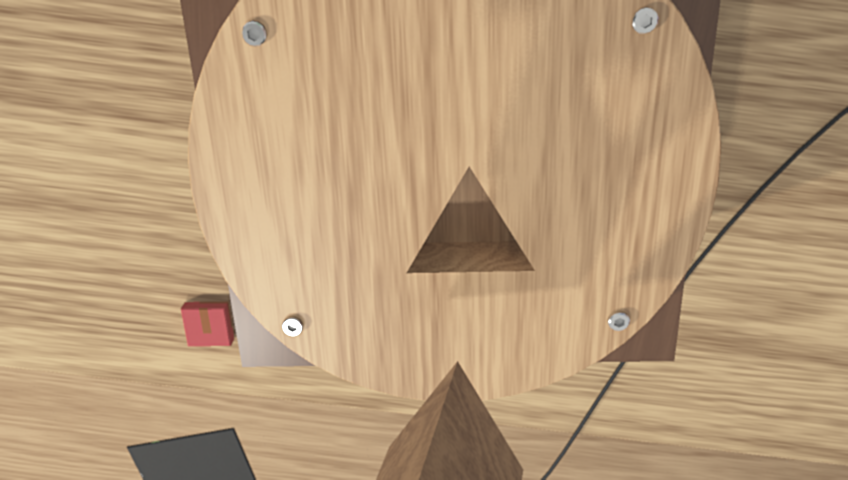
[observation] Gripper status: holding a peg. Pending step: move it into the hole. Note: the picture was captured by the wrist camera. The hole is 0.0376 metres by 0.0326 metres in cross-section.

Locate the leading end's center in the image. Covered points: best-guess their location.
(456, 424)

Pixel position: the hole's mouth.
(469, 238)

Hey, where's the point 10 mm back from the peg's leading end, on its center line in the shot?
(448, 451)

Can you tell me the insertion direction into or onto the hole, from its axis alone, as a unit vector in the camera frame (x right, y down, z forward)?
[0.03, -0.42, 0.91]

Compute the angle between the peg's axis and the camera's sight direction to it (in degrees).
42

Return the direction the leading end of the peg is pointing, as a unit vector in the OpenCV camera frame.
[0.23, -0.43, 0.87]

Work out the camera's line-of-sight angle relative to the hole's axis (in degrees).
25

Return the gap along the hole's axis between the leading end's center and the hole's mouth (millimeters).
40

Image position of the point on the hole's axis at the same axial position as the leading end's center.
(474, 308)

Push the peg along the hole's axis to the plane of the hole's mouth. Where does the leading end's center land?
(455, 339)

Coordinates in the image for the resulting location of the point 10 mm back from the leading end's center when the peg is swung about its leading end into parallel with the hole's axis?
(457, 450)

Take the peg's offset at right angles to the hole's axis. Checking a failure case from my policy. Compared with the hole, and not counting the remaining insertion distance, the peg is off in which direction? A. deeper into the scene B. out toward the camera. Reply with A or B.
A

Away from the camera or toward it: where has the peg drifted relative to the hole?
Away from it

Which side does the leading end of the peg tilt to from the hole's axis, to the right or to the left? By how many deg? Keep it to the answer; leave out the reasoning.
12 degrees right

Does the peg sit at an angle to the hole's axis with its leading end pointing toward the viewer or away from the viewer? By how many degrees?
1 degree toward

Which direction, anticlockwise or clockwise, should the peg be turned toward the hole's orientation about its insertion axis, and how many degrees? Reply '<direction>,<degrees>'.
anticlockwise,2

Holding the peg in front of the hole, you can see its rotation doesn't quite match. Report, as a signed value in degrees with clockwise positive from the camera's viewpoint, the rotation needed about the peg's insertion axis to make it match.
-2 degrees

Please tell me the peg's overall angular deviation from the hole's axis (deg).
12
